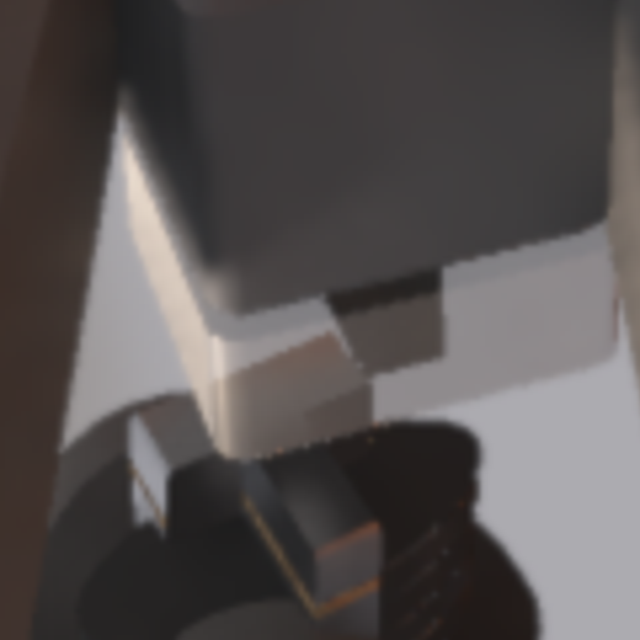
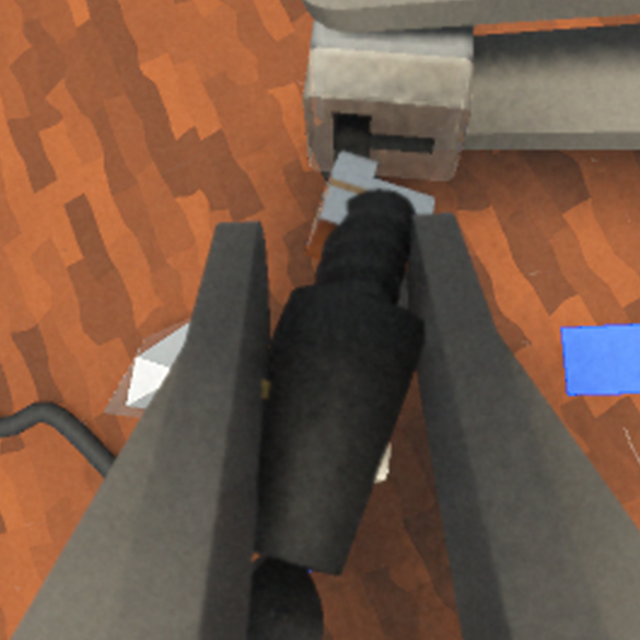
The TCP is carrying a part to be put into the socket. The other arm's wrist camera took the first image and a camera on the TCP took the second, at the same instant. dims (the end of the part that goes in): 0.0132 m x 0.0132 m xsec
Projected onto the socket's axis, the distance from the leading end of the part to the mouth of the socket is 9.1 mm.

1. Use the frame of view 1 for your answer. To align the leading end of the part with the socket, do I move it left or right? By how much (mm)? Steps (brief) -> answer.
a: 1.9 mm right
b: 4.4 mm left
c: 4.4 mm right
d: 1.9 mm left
Tip at [288, 449], socket at [360, 289]
Gap along the axis ≈ 9.1 mm
Pushed straight in, it lands at [280, 312]
Its miss has a component of 81.7 px left
Scale that way ≈ 18.73 px/mm
Offset = 81.7 / 18.73 = 4.4 mm
So: c
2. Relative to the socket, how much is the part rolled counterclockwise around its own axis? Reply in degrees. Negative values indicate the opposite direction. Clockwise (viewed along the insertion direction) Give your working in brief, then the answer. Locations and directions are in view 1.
Across its tip, its midline runs from [185, 496] to [386, 405]
Matched to the socket, that would run from [177, 479] to [396, 421]
So it's rolled about 11° clockwise
So: -11
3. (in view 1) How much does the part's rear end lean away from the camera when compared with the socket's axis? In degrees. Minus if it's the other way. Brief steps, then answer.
Tip at [288, 449]
10 mm back along its center line: [288, 570]
If it were straight, that would be at [297, 591]
The difference has a component of 20.1 px away from the camera
At about 13.74 px/mm, that's 20.1 / 13.74 = 1.5 mm
Its rear end leans asin(1.5 / 10) = 9° that way, so its tip points towards the camera
So: 9
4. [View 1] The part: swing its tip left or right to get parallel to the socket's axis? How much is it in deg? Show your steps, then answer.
Tip at [288, 449]
10 mm back along its center line: [288, 570]
If it were straight, that would be at [297, 591]
The difference has a component of 8.5 px left
At about 17.57 px/mm, that's 8.5 / 17.57 = 0.5 mm
Its rear end leans asin(0.5 / 10) = 3° that way, so its tip points right
So: left, 3 degrees
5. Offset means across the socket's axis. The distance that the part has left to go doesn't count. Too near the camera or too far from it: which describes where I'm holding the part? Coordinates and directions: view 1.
Too near the camera.
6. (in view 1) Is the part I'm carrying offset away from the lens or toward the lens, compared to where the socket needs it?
It's offset toward the lens.
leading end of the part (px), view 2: [381, 187]
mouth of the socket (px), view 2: [383, 142]
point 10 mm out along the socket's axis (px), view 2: [377, 209]
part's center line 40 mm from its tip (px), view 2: [293, 521]
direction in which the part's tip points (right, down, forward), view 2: [0.26, -0.87, 0.42]
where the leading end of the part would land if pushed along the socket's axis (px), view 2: [386, 125]
